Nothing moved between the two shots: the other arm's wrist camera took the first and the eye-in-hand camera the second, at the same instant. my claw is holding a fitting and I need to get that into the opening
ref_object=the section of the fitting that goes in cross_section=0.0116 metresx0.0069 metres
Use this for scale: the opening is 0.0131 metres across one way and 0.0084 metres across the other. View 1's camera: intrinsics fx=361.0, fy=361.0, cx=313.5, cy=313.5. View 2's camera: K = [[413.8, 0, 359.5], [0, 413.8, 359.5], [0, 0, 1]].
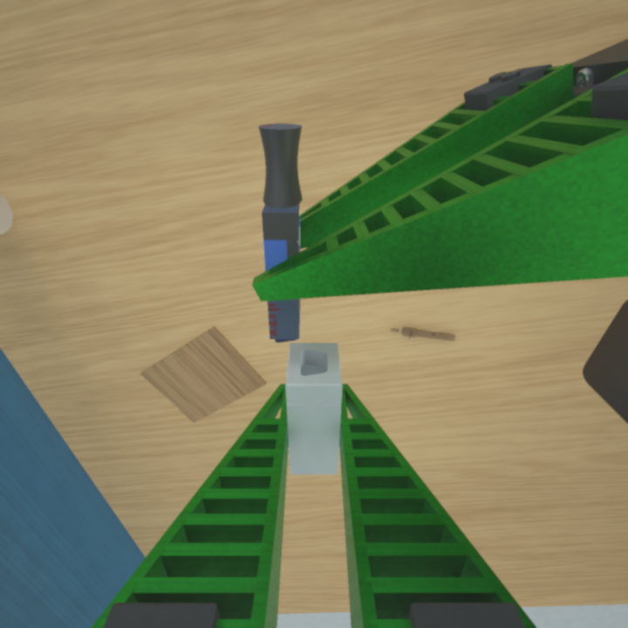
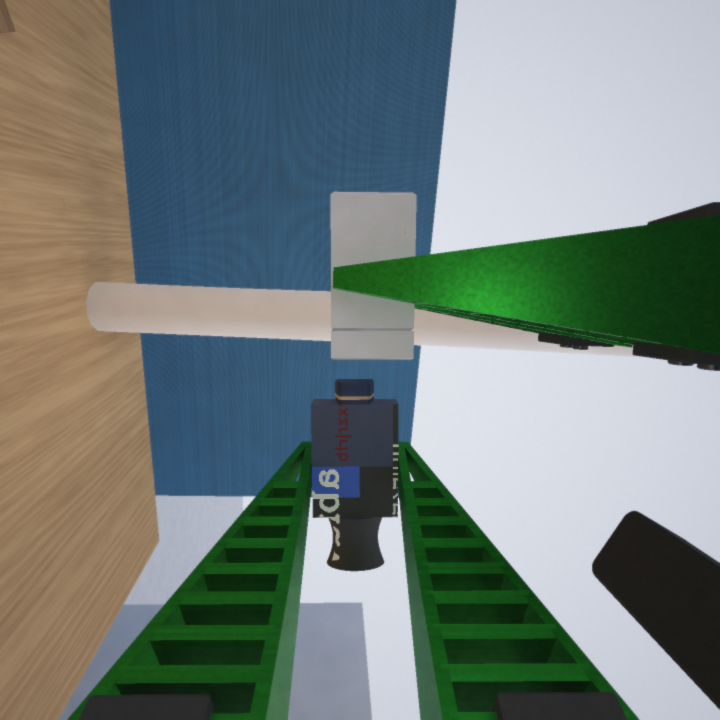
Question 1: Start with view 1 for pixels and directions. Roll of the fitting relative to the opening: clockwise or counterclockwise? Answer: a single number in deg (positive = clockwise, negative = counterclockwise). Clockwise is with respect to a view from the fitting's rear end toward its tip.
-0.9
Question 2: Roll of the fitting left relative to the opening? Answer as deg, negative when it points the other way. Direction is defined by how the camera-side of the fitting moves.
-0.9
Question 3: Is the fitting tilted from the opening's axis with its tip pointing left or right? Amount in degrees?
0.6° left
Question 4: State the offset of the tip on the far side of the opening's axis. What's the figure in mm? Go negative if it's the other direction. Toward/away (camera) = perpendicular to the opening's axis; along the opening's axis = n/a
+5
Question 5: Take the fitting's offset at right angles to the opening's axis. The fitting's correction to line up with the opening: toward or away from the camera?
Toward
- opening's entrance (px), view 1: [313, 361]
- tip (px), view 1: [287, 332]
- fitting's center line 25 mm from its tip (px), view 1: [284, 255]
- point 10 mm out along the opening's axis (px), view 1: [313, 334]
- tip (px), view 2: [354, 380]
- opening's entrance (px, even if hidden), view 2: [370, 356]
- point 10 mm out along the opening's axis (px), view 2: [370, 392]
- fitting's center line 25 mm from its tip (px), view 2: [355, 463]
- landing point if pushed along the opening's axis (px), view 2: [354, 353]
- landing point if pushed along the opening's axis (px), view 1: [288, 353]
